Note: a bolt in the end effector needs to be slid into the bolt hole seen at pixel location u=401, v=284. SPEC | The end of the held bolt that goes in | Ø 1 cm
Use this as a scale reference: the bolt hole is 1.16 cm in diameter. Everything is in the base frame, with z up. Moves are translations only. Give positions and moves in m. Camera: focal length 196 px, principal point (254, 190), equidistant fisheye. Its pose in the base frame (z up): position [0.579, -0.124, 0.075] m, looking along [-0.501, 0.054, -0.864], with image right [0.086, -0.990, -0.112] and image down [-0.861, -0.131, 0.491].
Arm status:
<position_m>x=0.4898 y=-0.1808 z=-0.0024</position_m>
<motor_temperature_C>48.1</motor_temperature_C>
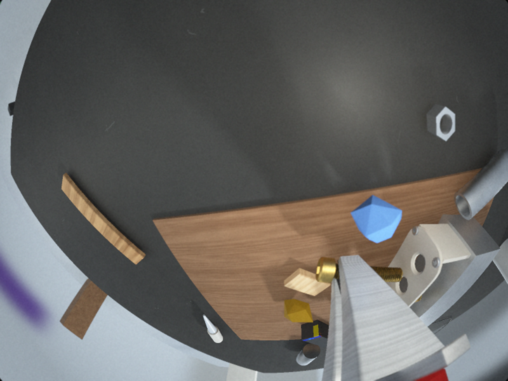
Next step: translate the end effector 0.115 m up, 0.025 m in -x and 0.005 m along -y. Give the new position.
x=0.4648 y=-0.1858 z=0.1126

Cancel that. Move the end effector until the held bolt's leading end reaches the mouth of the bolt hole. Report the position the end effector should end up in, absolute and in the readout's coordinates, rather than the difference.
x=0.4826 y=-0.1868 z=0.0012

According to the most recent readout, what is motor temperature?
48.1 C
